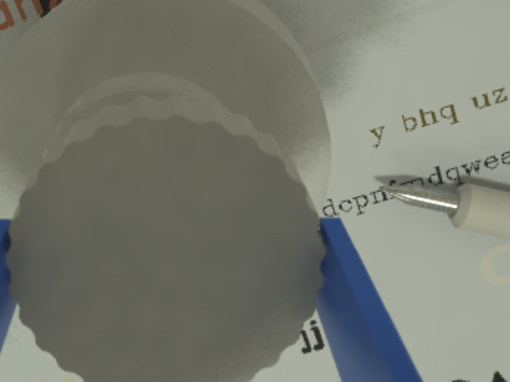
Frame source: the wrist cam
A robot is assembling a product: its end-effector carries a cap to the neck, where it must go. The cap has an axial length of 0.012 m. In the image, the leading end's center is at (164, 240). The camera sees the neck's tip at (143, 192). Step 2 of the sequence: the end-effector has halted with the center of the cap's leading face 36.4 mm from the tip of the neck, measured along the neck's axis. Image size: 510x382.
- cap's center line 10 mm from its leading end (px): (164, 265)
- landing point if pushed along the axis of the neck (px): (177, 170)

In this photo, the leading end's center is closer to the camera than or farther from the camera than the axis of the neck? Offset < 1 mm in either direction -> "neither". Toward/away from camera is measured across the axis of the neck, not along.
closer

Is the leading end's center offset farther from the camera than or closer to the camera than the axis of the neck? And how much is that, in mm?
closer, 6.8 mm

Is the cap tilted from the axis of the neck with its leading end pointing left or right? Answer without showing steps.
left

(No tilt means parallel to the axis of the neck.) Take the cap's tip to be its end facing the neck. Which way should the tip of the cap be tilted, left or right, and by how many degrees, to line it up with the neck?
Right, 4 degrees

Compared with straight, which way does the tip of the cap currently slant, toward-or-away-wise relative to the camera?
Away from the camera

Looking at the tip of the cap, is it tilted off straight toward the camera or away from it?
Away

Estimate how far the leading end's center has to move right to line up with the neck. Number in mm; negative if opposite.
-6.3

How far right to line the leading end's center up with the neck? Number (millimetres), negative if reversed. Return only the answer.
-6.3
